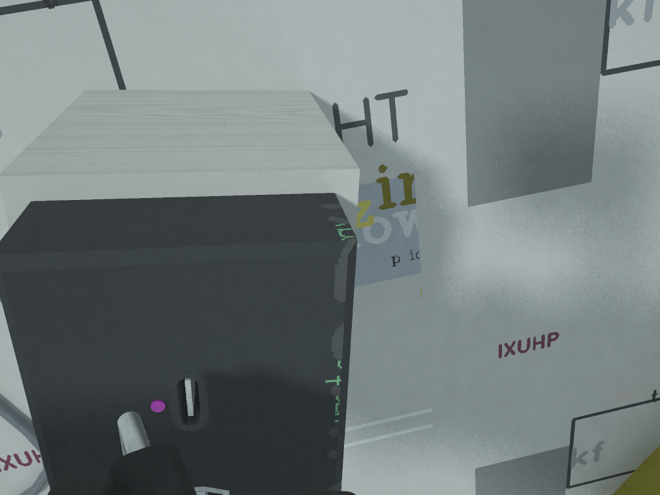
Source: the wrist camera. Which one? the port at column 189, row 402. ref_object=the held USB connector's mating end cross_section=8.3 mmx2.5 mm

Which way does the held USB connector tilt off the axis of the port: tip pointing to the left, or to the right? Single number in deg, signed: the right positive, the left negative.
-20

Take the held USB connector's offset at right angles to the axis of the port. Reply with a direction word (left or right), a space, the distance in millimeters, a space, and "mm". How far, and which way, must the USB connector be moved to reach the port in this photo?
right 6.7 mm

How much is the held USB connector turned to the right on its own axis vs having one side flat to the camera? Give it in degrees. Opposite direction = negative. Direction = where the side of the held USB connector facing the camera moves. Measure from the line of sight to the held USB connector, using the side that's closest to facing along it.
6

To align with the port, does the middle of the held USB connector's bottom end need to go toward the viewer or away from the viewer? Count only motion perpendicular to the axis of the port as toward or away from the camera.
away

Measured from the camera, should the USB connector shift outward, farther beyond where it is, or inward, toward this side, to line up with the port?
Outward

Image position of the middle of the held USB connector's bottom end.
(131, 436)

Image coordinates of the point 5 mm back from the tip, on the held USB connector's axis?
(141, 467)

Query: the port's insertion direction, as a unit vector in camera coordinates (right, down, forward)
[-0.17, -0.45, 0.88]

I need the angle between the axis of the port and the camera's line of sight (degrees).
41°

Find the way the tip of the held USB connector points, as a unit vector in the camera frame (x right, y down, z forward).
[-0.49, -0.43, 0.76]

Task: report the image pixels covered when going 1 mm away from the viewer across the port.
5.4

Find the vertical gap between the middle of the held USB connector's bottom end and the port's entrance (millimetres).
12.9 mm

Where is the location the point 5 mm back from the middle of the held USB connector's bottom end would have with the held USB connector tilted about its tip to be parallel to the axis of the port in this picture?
(125, 470)

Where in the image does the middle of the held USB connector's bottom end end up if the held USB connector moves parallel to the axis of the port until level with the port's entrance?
(144, 367)
